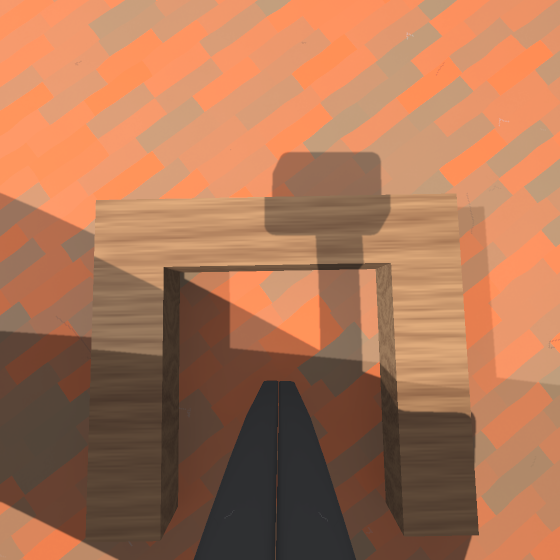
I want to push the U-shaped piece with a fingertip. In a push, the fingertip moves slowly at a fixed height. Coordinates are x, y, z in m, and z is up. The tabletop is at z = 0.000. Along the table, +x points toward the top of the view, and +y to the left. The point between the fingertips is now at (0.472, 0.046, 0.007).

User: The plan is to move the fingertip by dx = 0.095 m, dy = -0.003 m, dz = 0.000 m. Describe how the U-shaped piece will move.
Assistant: It slides along with almost no turn.
